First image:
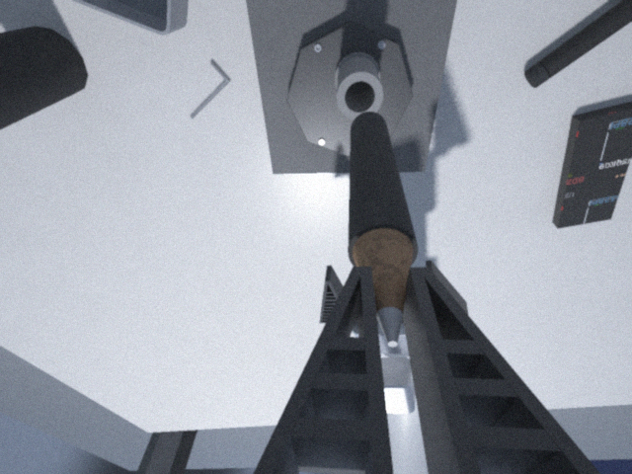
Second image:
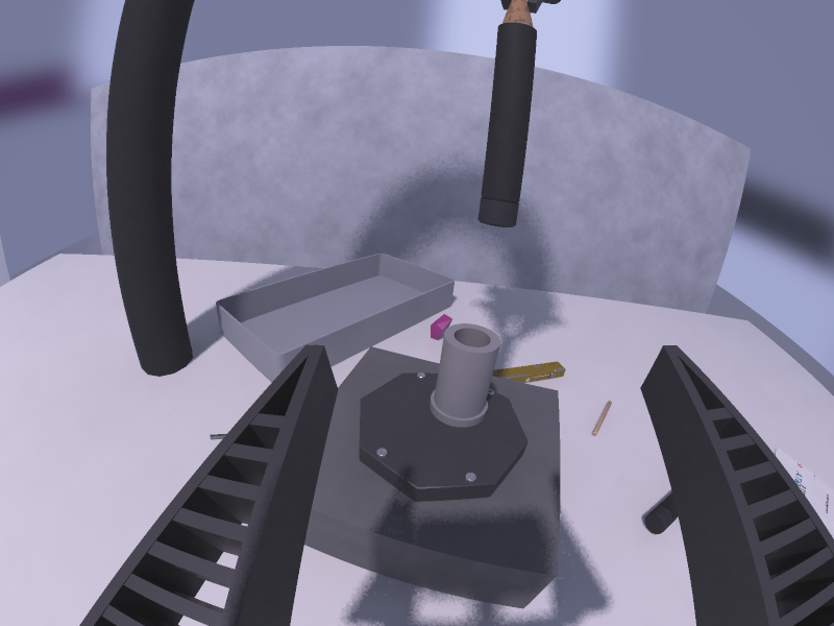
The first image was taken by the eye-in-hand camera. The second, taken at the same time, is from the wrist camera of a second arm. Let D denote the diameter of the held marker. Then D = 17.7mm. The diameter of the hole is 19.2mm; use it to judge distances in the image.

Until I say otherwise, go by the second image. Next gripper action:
Tilt the held marker's rear end 3° nearer to the camera, pivoting on its leading end. Move the held marker 1.8 mm to the left and 2.5 mm nearer to the camera. Then guide it straight in.
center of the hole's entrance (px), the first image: (359, 97)
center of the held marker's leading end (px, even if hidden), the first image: (368, 129)
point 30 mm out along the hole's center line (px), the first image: (362, 113)
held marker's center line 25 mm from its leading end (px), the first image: (370, 149)
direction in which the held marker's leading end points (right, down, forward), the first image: [0.09, -0.60, 0.79]
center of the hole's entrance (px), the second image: (472, 337)
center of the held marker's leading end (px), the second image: (496, 223)
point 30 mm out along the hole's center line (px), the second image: (482, 283)
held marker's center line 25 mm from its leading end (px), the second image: (503, 170)
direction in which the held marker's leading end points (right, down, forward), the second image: [-0.09, 0.91, 0.40]
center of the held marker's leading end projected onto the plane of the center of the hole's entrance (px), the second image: (476, 335)
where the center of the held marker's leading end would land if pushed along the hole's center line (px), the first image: (362, 92)
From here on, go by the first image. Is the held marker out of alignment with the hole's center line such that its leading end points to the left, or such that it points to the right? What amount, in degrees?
1° right
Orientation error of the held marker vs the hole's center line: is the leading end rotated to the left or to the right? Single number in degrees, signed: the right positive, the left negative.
1
